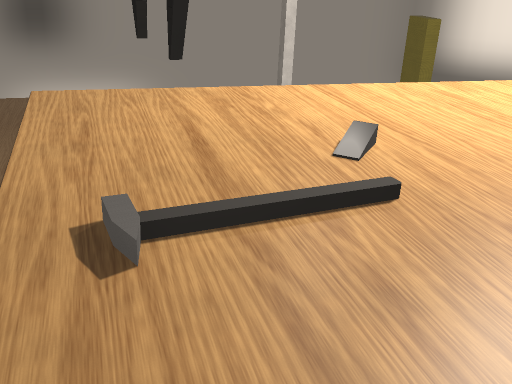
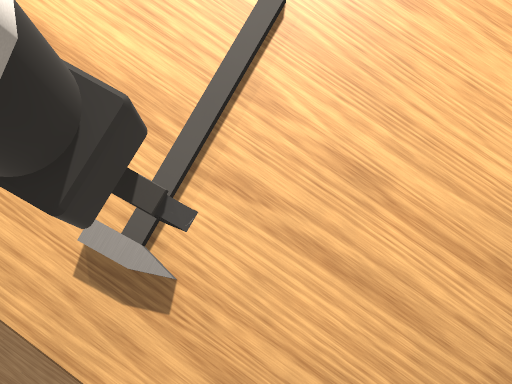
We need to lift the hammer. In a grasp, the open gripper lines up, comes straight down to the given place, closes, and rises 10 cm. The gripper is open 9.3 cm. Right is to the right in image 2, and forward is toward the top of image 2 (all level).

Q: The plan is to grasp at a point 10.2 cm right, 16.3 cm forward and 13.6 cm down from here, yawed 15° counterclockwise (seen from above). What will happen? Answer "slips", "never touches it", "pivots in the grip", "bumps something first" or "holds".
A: pivots in the grip
